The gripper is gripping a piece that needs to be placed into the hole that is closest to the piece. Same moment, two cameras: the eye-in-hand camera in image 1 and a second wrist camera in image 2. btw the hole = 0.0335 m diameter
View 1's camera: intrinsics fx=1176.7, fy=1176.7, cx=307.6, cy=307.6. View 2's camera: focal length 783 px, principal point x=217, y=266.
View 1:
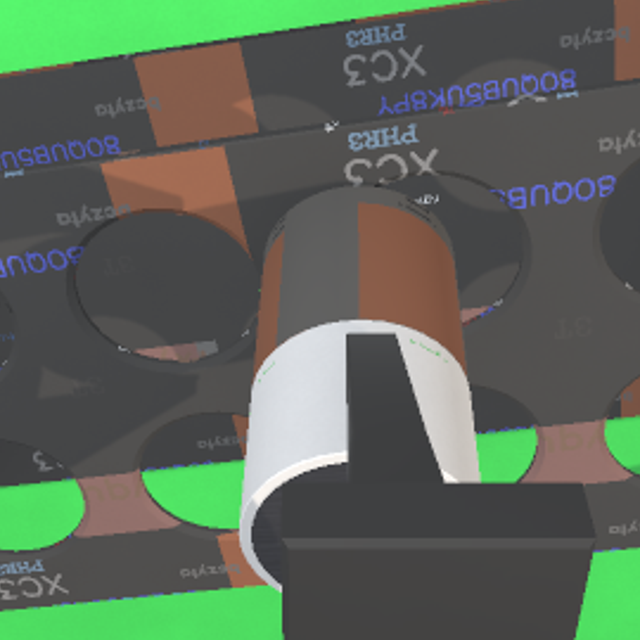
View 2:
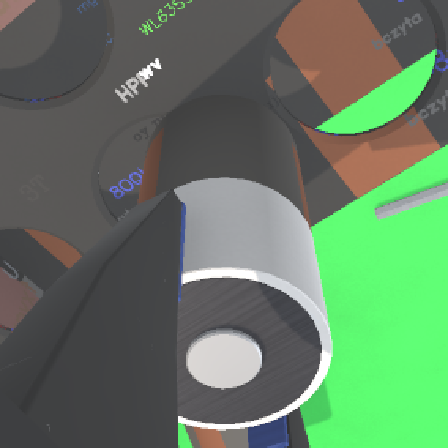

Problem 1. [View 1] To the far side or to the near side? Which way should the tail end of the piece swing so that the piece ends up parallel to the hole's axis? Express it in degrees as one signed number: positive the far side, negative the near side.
-3
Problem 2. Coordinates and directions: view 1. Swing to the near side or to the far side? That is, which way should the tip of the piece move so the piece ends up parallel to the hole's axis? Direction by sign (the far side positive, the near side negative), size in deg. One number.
+3
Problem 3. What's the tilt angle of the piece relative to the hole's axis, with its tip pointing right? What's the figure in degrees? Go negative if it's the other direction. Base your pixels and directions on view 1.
+1
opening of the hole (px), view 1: x=427, y=261
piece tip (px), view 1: x=358, y=264
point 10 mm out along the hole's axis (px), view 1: x=431, y=295
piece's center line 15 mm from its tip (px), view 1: x=359, y=319
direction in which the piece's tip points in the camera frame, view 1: [0.03, -0.63, 0.77]
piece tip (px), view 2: x=221, y=165
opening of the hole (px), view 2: x=174, y=186
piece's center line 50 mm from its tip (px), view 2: x=223, y=311
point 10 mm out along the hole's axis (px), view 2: x=172, y=212
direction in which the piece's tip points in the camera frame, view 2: [0.00, -0.58, 0.81]
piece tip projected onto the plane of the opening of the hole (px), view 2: x=221, y=163
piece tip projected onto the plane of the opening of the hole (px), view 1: x=358, y=261
